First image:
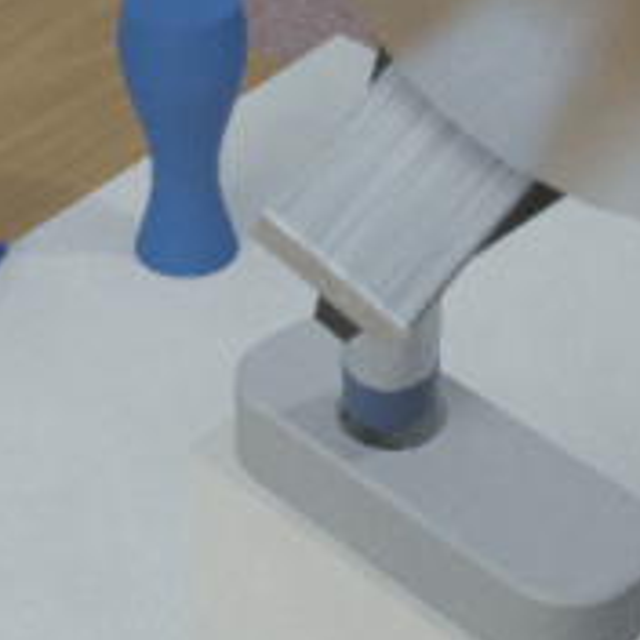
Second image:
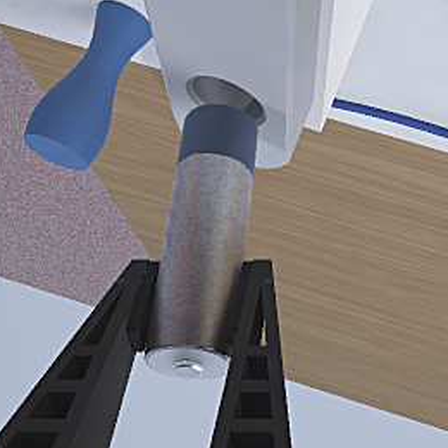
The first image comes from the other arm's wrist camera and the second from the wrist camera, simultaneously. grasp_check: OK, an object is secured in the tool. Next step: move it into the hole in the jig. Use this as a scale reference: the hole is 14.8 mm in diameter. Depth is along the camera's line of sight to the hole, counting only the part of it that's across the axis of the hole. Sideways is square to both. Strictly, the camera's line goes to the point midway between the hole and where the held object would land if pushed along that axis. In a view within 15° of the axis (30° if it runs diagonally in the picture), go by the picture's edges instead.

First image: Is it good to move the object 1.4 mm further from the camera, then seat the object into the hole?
Not yet. Tilt the object's back end 19.6° further from the camera, pivoting on its tip. Then make that move, and push it straight in.
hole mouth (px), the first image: [391, 412]
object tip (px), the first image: [390, 389]
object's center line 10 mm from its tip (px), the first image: [390, 355]
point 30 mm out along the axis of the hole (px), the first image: [401, 252]
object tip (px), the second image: [221, 127]
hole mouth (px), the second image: [226, 102]
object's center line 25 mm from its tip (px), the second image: [206, 235]
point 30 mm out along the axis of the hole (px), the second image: [166, 235]
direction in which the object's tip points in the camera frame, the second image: [0.00, -0.86, 0.52]
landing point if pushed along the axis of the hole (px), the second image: [232, 103]
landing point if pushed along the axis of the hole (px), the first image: [388, 418]

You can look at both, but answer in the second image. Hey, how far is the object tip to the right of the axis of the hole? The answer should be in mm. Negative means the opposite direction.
1.2

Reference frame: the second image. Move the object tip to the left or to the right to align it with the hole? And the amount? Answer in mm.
1.2 mm left
